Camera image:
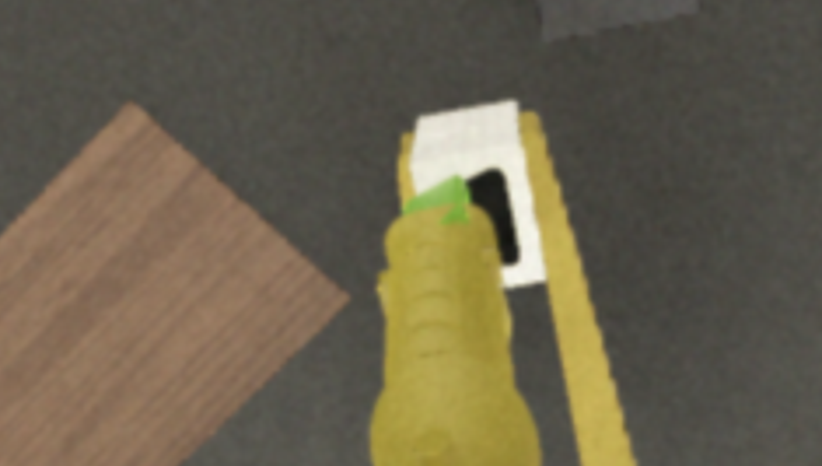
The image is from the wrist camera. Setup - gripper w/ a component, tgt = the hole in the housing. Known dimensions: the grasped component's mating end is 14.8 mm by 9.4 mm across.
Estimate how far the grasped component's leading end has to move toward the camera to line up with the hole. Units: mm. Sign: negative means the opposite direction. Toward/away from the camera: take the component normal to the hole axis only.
-2.0
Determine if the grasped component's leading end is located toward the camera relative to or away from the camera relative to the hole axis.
toward
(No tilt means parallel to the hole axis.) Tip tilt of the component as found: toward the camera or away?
As found, the tip is tilted 5° toward the camera.
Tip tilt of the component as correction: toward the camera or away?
As correction, the tip should be tilted 5° away from the camera.
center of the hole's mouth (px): (478, 221)
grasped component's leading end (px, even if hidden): (441, 223)
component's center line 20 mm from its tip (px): (446, 299)
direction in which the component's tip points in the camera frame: [-0.06, -0.26, 0.96]
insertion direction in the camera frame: [0.01, -0.18, 0.98]
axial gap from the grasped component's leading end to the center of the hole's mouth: 5.9 mm
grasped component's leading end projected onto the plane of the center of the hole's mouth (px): (443, 207)
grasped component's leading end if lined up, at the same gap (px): (478, 238)
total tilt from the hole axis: 7 degrees
